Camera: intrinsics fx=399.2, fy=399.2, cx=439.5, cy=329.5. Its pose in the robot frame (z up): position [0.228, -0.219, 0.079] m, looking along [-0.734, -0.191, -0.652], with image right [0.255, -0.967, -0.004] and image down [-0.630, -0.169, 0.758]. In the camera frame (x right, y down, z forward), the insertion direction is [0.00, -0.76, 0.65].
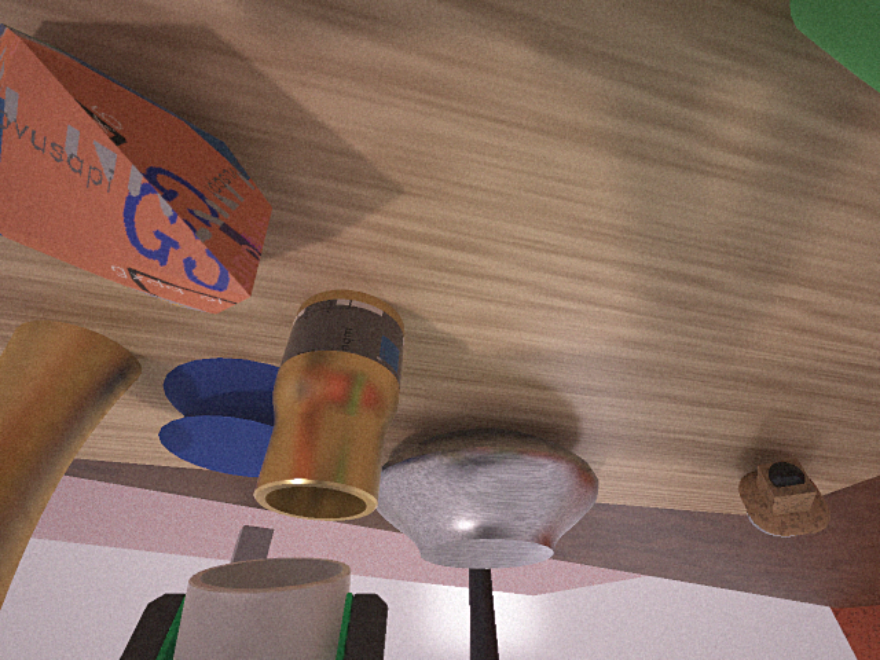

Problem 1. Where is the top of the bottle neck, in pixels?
[316, 504]

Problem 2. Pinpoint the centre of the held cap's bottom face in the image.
[275, 571]

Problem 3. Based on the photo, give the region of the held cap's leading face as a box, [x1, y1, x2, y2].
[188, 557, 351, 591]

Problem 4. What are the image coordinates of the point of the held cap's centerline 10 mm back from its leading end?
[268, 623]

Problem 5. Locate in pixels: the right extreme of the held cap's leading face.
[351, 567]

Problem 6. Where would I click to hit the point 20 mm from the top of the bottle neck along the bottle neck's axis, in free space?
[296, 607]

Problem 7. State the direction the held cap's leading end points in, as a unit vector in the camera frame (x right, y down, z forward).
[0.01, -0.94, 0.34]

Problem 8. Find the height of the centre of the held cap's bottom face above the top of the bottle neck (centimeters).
1.25 cm

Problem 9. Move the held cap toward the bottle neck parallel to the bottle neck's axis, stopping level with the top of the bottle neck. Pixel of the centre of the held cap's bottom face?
[289, 513]

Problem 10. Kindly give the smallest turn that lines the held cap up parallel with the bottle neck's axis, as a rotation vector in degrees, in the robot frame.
[-5, 20, 0]

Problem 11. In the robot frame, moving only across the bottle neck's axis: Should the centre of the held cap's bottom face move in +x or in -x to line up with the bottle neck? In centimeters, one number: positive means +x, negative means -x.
+0.91

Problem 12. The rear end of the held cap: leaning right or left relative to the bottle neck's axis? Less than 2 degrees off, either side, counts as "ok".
right

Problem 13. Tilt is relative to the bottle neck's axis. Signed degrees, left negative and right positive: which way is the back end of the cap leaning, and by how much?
+6°

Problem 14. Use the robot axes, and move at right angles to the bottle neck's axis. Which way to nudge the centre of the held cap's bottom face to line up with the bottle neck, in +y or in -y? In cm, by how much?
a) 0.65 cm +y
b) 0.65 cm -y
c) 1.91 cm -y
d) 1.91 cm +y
b

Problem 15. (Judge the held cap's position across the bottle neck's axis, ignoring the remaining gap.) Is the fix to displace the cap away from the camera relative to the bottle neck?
No

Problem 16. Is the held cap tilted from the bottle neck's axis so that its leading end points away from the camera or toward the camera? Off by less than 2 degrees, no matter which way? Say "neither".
toward

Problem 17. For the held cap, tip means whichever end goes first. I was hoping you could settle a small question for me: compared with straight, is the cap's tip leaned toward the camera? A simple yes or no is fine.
Yes
